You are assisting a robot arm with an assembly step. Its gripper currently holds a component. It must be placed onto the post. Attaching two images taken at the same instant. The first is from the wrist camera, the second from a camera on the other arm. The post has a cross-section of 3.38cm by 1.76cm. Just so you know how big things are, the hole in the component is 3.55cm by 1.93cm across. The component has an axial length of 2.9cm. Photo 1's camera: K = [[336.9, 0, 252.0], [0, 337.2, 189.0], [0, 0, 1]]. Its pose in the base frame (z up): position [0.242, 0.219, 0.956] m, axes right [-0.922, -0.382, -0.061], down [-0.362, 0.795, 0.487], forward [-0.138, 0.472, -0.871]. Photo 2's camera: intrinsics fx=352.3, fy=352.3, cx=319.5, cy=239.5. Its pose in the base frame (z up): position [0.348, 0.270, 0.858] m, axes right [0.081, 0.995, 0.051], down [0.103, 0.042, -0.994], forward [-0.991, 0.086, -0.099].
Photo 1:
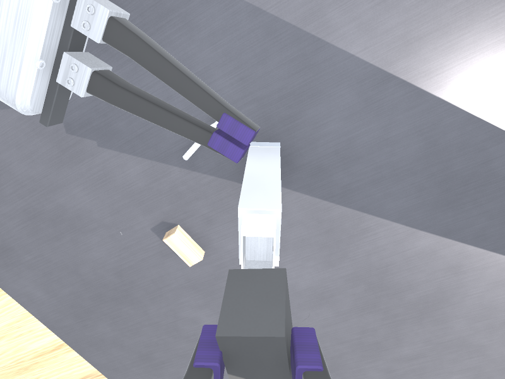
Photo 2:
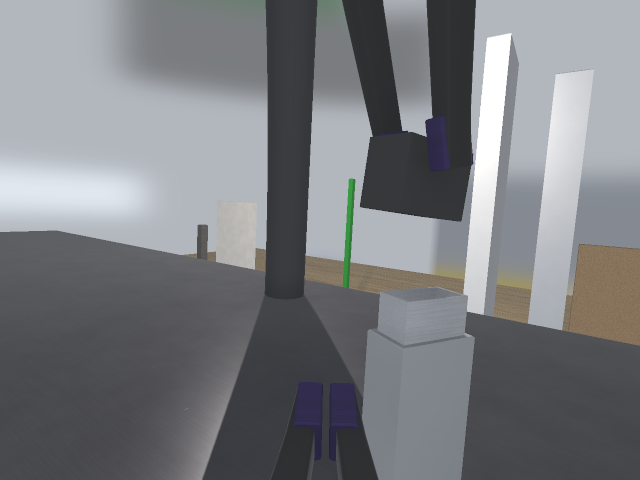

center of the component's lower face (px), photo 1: [262, 300]
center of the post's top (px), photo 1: [257, 259]
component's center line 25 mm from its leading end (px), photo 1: [258, 358]
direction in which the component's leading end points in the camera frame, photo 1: [0.10, -0.56, 0.83]
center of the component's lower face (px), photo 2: [411, 214]
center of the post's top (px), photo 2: [424, 293]
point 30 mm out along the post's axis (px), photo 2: [429, 224]
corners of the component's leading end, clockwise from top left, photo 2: [359, 207], [399, 212], [461, 221], [420, 216]
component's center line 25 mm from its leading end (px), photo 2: [420, 155]
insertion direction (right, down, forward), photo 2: [-0.05, 0.99, 0.10]
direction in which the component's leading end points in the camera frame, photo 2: [-0.14, 0.99, 0.09]
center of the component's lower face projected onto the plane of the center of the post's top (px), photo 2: [405, 292]
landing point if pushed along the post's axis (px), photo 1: [265, 249]

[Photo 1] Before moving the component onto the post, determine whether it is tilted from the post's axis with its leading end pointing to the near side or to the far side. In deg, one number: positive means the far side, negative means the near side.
-5

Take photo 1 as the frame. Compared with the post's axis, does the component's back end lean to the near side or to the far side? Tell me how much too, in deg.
far side, 5°

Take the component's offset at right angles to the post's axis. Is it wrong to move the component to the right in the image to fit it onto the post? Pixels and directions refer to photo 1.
Yes

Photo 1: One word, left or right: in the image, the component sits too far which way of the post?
right

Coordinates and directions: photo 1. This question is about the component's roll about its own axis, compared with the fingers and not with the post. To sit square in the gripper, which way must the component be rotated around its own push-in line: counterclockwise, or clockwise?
It must be rotated clockwise, by 8 degrees.

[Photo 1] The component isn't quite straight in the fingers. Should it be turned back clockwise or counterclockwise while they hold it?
It should be turned back clockwise, 8 degrees.

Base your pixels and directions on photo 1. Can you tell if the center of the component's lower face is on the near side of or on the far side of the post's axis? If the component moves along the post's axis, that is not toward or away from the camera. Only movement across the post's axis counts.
near side

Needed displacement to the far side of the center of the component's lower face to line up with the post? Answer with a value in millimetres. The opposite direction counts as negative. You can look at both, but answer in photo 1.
+7.5

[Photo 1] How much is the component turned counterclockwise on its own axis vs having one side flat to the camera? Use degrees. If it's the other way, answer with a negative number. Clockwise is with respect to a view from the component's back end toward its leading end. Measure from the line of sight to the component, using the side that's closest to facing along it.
+10

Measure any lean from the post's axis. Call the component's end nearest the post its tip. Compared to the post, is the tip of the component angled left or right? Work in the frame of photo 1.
Right.

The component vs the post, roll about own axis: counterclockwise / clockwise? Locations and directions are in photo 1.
counterclockwise

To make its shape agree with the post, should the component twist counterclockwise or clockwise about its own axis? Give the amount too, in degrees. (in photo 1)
clockwise, 7°
